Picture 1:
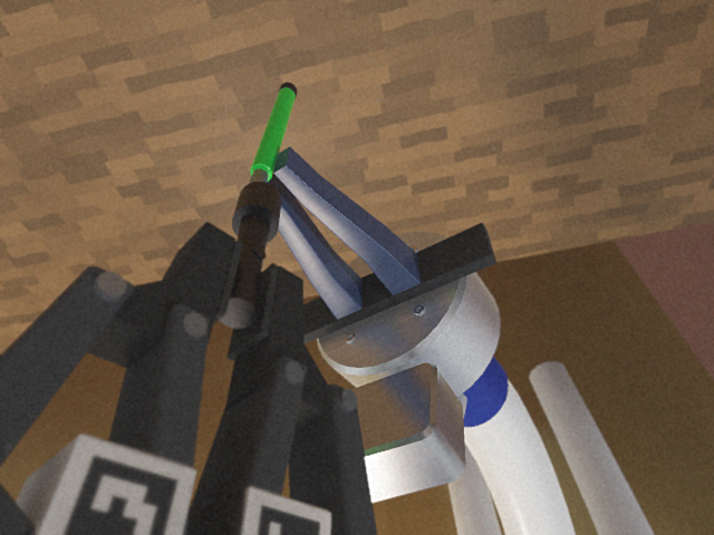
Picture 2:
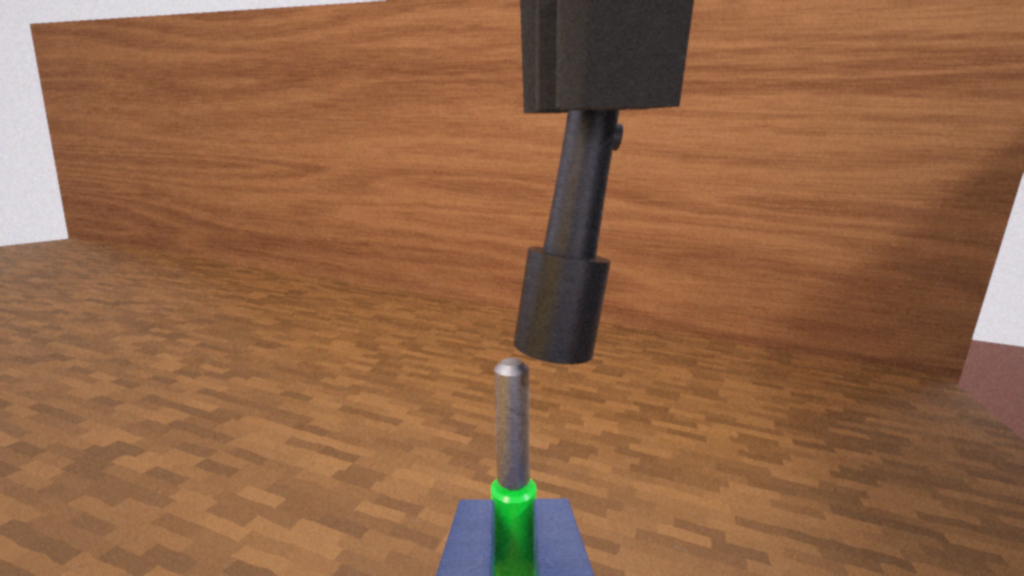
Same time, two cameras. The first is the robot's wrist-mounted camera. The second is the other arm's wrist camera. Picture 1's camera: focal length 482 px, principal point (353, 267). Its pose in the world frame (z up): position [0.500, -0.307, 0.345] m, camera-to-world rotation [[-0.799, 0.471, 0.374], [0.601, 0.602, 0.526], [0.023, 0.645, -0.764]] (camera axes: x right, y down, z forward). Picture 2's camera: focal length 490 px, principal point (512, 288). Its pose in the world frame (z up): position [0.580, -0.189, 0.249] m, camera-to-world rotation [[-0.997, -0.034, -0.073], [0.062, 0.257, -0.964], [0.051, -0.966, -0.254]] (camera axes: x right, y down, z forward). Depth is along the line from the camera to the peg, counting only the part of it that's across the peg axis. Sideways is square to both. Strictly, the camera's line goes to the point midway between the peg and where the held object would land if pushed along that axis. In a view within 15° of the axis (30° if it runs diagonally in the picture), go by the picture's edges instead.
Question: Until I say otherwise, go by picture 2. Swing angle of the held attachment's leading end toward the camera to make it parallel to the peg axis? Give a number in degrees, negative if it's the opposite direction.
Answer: -4
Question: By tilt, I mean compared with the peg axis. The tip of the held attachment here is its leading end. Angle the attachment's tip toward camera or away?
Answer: away
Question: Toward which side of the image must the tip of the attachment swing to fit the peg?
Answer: Right
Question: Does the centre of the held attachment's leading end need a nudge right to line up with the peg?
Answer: No
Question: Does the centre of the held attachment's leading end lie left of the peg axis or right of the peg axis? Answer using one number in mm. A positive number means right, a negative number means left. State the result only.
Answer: 6
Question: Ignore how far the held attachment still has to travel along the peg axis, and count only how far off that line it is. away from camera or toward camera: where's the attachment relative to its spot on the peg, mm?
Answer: away from camera, 2 mm
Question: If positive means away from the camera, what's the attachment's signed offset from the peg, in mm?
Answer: +2 mm
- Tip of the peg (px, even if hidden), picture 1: (248, 211)
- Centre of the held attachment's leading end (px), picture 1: (260, 200)
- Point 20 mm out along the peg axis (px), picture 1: (234, 253)
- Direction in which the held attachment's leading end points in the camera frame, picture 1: [-0.07, -0.56, 0.83]
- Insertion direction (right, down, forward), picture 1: [0.03, -0.67, 0.74]
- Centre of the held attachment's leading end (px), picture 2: (552, 350)
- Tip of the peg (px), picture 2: (511, 361)
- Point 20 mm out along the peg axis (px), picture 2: (509, 233)
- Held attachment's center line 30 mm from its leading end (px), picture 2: (586, 155)
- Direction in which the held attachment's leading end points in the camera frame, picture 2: [-0.15, 0.97, 0.19]
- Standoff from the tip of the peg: 1 mm
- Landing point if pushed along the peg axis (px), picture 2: (552, 357)
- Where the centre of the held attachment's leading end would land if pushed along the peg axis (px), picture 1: (261, 198)
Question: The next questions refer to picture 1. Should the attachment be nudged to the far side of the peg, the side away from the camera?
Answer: Yes
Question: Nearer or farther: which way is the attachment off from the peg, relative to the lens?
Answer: Nearer
